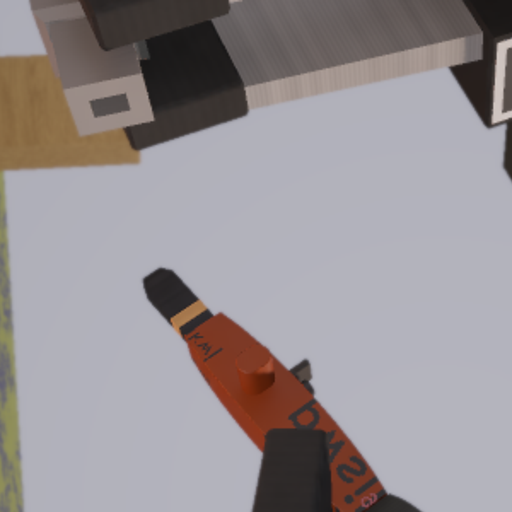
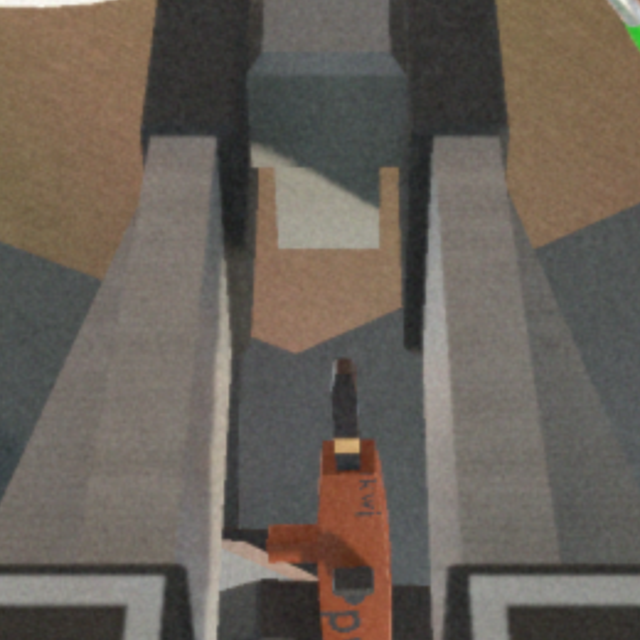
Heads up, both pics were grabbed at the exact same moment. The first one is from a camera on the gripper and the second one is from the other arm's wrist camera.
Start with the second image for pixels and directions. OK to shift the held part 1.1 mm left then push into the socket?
Not yet. Tilt the held part's back end 2 deg left and 24 deg away from the camera, pivoting on its leading end. Then make that move, and guide it straight in.
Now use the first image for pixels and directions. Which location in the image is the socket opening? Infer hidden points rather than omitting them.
(110, 105)
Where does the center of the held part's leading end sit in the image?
(152, 276)
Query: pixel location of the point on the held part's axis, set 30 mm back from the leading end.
(314, 454)
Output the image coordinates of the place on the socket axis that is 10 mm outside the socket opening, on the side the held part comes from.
(124, 165)
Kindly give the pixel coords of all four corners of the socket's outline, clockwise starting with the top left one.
(88, 100), (125, 93), (130, 110), (94, 117)
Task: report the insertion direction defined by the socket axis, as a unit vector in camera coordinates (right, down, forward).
[-0.29, -0.86, 0.42]
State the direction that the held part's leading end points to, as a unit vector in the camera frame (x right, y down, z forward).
[-0.65, -0.70, 0.28]
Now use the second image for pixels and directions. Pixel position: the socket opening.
(328, 198)
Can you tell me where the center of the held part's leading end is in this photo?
(343, 365)
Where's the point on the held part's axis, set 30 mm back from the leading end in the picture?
(357, 615)
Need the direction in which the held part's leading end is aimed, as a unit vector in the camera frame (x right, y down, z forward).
[-0.05, -0.90, -0.43]
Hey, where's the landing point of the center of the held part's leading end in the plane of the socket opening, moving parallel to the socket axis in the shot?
(343, 197)
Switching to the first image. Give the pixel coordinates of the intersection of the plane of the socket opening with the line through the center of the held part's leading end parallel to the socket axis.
(111, 112)
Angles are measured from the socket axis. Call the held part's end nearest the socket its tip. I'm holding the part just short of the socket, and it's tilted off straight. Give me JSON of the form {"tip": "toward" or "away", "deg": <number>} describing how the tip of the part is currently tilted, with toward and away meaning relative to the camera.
{"tip": "toward", "deg": 2}
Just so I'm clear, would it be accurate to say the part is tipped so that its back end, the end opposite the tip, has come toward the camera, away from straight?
No
